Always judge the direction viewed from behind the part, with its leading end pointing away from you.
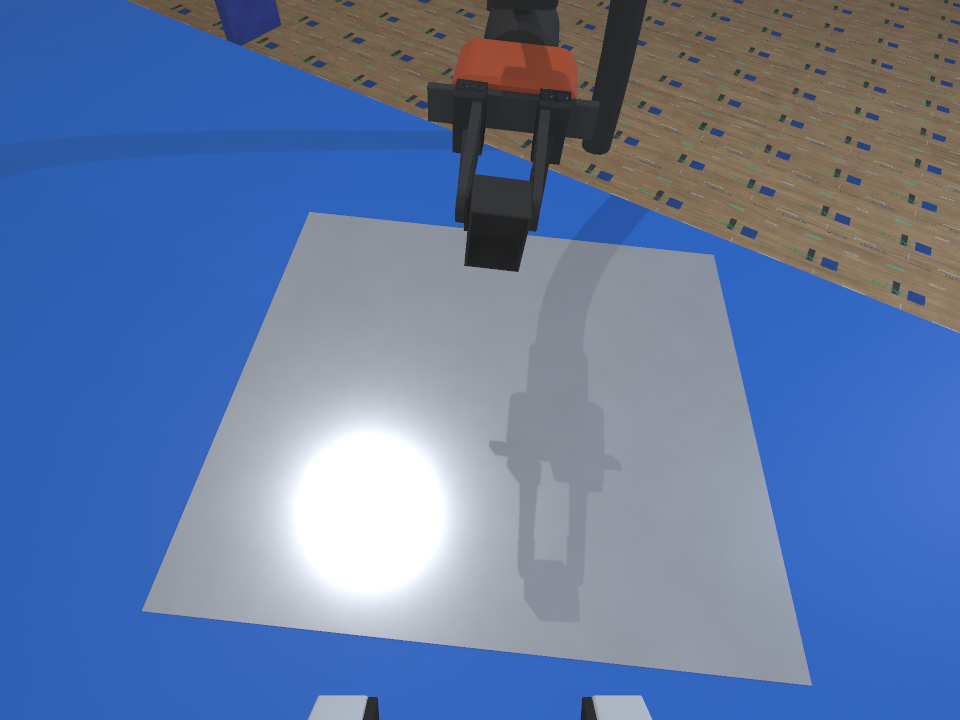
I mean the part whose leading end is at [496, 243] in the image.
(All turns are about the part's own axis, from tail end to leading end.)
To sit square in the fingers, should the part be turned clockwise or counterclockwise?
clockwise
